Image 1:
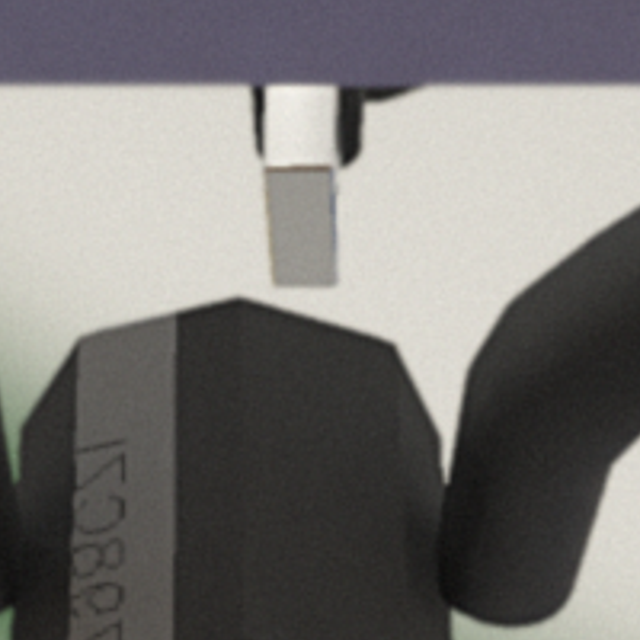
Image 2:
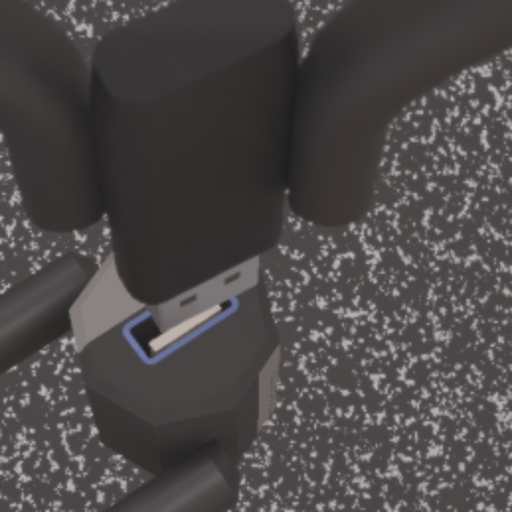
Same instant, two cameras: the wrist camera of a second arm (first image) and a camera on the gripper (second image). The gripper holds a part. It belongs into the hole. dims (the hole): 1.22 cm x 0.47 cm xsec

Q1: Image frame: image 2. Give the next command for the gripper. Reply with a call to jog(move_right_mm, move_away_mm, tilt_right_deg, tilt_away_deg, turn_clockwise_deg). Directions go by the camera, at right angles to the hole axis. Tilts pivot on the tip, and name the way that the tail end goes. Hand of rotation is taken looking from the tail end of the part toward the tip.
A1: jog(-2.5, 3.9, -1, 2, -6)
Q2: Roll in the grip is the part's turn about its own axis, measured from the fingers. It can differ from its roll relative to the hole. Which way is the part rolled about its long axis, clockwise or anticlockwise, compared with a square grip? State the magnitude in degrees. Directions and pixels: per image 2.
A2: anticlockwise, 27.6°
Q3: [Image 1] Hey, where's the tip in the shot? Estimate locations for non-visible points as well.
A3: (301, 231)
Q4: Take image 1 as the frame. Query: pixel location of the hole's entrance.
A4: (232, 423)
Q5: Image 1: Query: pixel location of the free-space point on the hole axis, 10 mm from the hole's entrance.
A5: (231, 294)
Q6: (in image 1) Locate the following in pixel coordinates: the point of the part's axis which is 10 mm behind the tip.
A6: (305, 114)
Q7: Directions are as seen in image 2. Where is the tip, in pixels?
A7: (200, 292)
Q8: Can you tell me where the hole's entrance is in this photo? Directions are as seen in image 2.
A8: (180, 317)
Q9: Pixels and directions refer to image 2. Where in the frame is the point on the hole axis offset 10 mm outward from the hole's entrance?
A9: (177, 283)
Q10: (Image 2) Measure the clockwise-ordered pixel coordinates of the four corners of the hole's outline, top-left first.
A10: (127, 330), (211, 276), (233, 305), (149, 360)
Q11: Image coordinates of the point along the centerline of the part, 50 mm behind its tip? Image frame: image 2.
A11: (194, 49)
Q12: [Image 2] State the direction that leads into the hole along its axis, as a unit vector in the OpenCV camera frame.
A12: [0.00, 0.40, 0.92]
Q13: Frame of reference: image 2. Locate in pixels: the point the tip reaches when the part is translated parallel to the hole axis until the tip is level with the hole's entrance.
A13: (204, 345)
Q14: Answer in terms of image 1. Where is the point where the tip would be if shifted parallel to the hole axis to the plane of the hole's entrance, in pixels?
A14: (306, 426)
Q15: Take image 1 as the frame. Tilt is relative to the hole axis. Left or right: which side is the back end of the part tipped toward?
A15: Right
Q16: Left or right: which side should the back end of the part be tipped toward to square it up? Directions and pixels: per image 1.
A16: Left
